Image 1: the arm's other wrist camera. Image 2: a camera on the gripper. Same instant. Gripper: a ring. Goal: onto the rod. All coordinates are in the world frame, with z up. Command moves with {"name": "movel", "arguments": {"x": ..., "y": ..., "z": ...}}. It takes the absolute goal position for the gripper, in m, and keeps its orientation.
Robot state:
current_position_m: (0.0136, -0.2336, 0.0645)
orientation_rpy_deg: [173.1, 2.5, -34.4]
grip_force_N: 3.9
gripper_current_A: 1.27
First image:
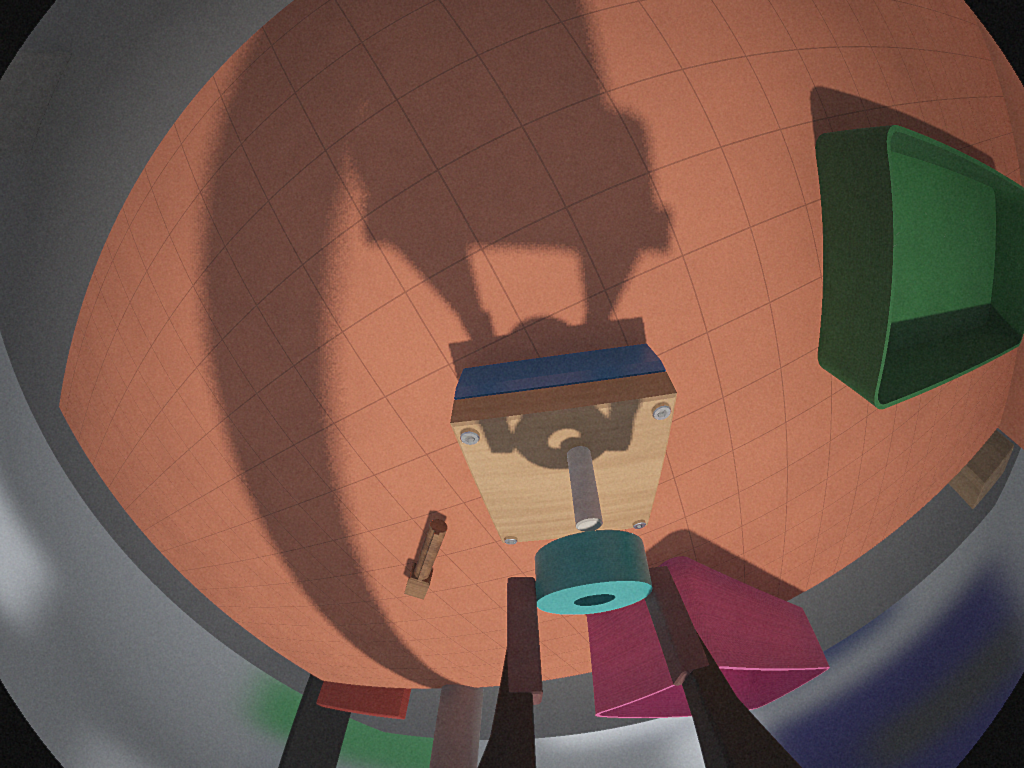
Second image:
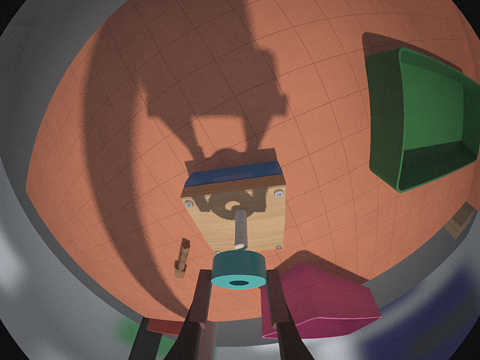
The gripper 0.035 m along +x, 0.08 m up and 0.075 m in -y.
{"name": "movel", "arguments": {"x": 0.0486, "y": -0.3086, "z": 0.1445}}
